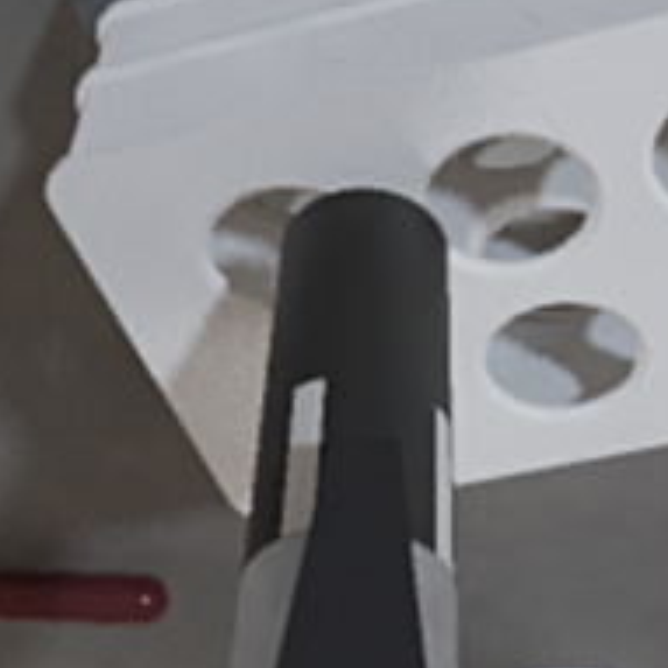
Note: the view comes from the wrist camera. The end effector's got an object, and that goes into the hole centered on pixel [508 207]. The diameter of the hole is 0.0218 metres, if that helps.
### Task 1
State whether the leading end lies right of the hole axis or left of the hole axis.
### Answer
left

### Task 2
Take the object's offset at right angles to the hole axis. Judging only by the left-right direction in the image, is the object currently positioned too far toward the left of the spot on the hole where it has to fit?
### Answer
Yes
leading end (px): [365, 251]
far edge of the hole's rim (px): [506, 270]
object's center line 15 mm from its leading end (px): [360, 335]
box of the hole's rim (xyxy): [424, 140, 592, 269]
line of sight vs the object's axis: 40.7 degrees
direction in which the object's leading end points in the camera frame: [0.00, -0.64, 0.77]
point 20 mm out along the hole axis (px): [515, 315]
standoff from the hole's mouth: 9 mm
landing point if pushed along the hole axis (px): [367, 205]
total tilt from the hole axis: 0.7 degrees
